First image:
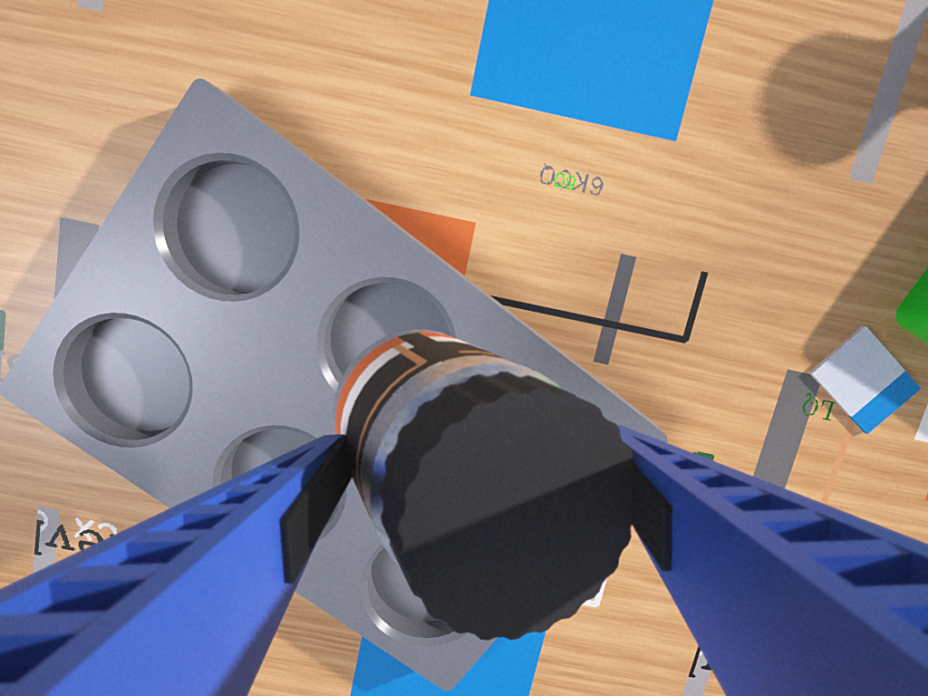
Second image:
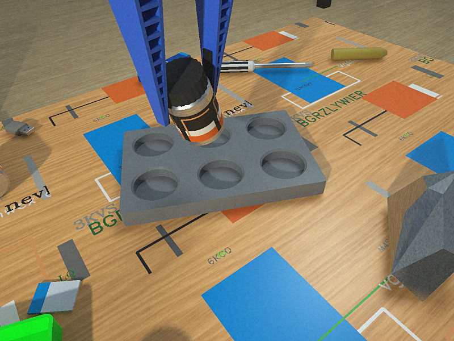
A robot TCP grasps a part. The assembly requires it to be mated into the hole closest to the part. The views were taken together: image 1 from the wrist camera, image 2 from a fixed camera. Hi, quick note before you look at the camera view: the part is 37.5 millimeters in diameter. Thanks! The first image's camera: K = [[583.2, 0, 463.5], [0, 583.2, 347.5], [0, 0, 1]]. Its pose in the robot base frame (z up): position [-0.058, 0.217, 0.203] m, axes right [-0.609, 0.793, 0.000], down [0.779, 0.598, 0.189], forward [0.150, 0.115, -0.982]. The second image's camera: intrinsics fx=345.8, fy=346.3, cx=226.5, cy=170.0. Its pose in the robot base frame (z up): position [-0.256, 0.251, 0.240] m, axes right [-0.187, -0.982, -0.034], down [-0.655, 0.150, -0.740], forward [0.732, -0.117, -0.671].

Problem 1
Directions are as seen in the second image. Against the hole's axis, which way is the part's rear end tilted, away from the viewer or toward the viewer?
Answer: Toward
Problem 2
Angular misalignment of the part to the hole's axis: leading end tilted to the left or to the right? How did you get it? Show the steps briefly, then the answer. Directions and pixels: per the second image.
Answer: Leading end at x=203, y=128
50 mm back along its center line: x=182, y=85
If it were straight, that would be at x=197, y=72
The difference has a component of 15.5 px to the left
At about 1.39 px/mm, that's 15.5 / 1.39 = 11.2 mm
Its rear end leans asin(11.2 / 50) = 13° that way, so its leading end points to the right
Answer: Right
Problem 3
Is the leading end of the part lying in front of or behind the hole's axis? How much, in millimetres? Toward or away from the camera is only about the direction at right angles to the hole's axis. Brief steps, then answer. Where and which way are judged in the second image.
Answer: The second image: leading end at x=203, y=128, hole at x=220, y=172
The first image: leading end at x=414, y=409, hole at x=386, y=347
Let g be the gap along the axis, d the offset away from the second image's camera, and s the offset to the right in the second image
s ≈ -12.3 mm
In the second image it looks 37.2 mm out along the axis: 0.74 g + 0.67 d + 0.02 s = 37.2
In the first image it looks 8.2 mm out along the axis: 0.23 g + 0.96 d - 0.14 s = 8.2
Solving: g = 56.8 mm, d = -6.9 mm
Answer: 6.9 mm in front
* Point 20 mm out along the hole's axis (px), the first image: x=377, y=360
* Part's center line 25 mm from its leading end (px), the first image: x=447, y=441
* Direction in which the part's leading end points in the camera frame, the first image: [-0.34, -0.15, 0.93]
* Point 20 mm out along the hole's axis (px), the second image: x=219, y=156
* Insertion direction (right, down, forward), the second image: [0.03, 0.74, 0.67]
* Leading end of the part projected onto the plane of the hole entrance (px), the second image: x=208, y=178
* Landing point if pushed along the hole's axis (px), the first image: x=428, y=358
